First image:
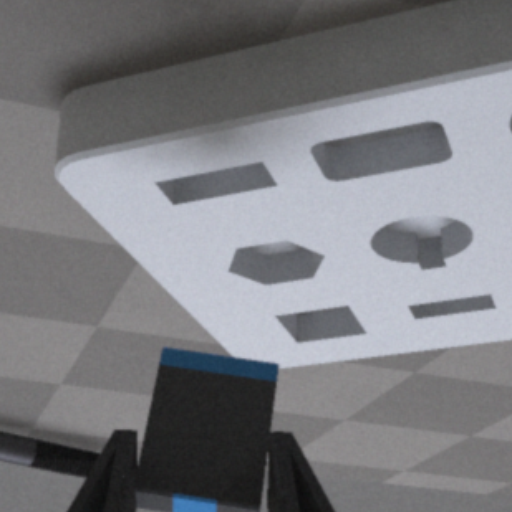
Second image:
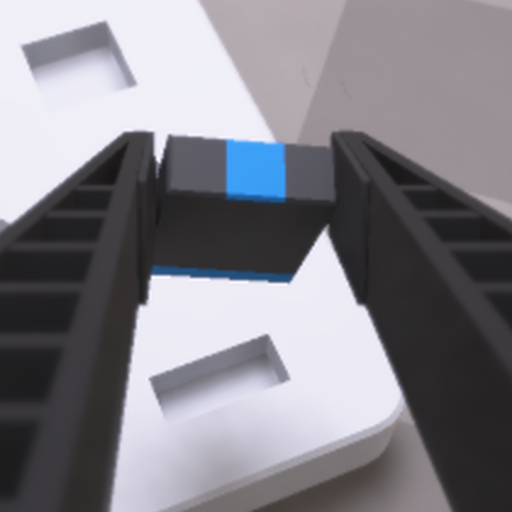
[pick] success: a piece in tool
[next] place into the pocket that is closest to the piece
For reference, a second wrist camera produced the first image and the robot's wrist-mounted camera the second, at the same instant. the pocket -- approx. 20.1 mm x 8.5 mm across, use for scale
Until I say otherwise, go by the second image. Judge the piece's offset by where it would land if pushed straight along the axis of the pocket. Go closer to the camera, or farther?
Closer.

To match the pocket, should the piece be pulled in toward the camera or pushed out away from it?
Pulled in

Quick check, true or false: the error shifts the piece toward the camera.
False

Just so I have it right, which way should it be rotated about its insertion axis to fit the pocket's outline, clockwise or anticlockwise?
Anticlockwise

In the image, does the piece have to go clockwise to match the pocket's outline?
No.

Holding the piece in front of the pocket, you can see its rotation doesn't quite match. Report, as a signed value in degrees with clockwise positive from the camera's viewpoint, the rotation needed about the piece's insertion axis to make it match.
-22.1 degrees

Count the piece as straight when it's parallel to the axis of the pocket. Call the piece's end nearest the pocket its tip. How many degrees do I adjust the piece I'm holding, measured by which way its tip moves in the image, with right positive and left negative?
8.4°

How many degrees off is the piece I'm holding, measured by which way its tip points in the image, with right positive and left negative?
-8.4°

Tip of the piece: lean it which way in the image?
Right

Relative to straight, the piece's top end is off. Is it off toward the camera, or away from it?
toward

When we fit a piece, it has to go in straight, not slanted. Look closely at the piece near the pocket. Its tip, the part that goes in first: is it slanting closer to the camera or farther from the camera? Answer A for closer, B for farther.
B

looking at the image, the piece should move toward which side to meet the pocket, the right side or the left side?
the right side

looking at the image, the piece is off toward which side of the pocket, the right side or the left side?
the left side

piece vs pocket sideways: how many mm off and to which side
1.2 mm, left
